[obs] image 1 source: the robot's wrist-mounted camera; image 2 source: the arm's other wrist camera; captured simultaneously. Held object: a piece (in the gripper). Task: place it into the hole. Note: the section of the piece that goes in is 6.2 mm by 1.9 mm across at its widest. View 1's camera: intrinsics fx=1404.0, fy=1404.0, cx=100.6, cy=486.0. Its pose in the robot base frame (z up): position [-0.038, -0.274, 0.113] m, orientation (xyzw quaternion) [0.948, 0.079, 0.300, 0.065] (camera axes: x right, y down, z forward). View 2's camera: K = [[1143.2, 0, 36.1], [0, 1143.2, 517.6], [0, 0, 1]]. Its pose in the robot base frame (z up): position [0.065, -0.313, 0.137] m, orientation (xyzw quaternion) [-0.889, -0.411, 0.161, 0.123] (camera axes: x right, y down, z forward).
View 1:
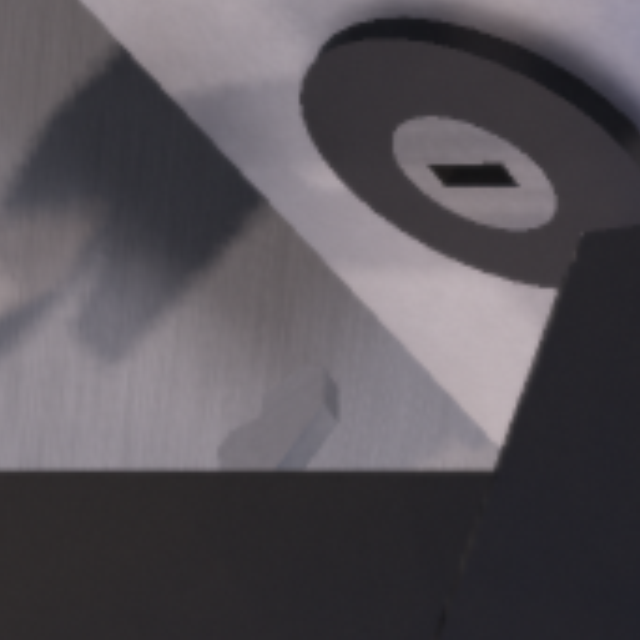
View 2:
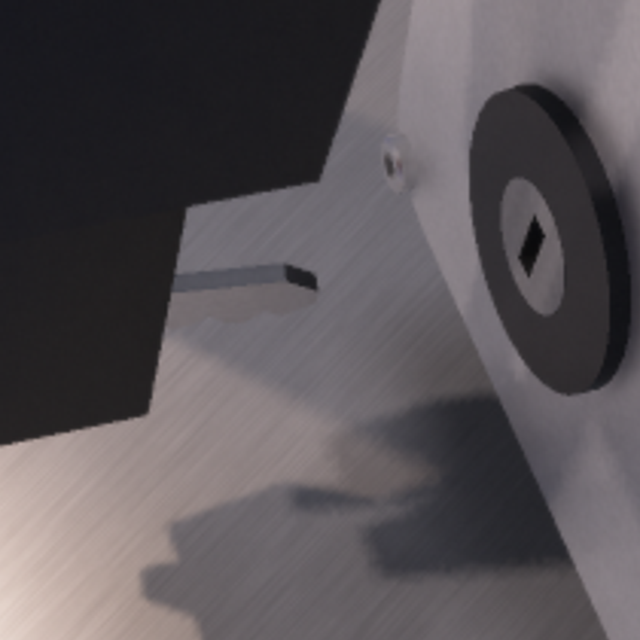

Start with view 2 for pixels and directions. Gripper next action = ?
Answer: Tilt the piece's tail end 11 degrees down in the image, pivoting on its tip. Move the piece 2.1 mm down in the image and 1.3 mm towards the camera. Then slide it straight in.
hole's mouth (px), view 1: (472, 174)
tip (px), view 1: (320, 376)
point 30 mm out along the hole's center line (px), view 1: (257, 544)
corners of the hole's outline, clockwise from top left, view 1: (426, 164), (502, 162), (520, 185), (444, 186)
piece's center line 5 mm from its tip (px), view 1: (279, 431)
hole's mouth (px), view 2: (531, 247)
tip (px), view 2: (315, 288)
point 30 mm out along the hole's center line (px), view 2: (198, 348)
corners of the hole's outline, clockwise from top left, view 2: (534, 213), (546, 236), (529, 279), (518, 257)
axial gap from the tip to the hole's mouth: 18.4 mm
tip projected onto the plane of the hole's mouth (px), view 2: (520, 225)
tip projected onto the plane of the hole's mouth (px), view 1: (452, 151)

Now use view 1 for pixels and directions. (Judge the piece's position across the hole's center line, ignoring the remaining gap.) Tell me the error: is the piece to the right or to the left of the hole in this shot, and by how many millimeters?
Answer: To the left, 2.0 millimeters

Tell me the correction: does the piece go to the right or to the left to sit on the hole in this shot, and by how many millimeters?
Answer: To the right, 2.0 millimeters
